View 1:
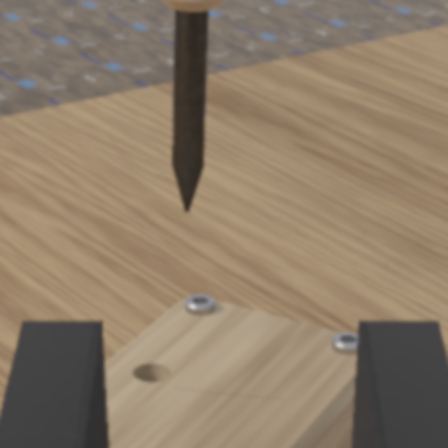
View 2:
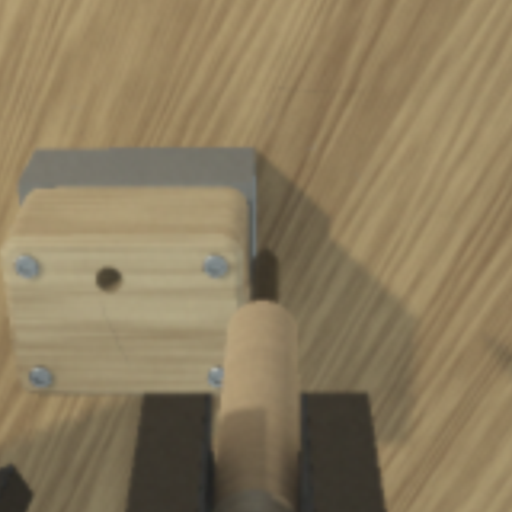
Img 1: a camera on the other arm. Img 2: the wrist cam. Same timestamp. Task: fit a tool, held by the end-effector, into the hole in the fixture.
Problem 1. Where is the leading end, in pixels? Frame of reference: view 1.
(187, 211)

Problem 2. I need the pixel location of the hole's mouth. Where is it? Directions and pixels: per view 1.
(151, 372)

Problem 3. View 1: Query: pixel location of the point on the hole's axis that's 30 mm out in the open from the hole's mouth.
(153, 177)

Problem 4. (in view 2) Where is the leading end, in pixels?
(266, 248)

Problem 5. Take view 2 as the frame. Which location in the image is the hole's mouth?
(109, 280)

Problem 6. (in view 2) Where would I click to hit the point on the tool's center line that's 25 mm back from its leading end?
(263, 306)

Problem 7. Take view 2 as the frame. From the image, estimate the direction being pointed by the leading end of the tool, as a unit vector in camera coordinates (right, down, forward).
[0.02, -0.55, 0.83]

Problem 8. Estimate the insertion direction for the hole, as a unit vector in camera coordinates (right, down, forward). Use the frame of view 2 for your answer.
[0.03, -0.55, 0.83]

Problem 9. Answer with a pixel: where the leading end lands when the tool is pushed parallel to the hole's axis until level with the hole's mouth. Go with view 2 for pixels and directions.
(267, 226)

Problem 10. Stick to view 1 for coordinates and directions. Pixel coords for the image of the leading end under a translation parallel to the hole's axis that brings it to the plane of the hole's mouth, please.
(185, 272)

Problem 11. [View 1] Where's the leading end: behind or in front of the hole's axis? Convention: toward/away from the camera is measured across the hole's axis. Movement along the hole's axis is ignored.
behind

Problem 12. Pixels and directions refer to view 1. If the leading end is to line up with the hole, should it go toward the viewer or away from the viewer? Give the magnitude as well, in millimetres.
33.3 mm toward

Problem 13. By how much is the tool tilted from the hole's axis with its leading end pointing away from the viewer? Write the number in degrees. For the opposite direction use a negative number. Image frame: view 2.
0

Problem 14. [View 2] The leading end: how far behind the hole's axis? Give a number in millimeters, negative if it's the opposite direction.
-17.6
